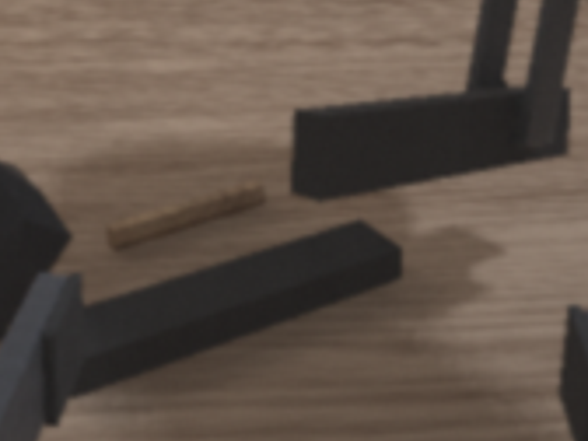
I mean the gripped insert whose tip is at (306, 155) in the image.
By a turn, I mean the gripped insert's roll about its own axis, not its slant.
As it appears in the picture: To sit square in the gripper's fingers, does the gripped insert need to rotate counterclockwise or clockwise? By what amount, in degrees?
9 degrees clockwise
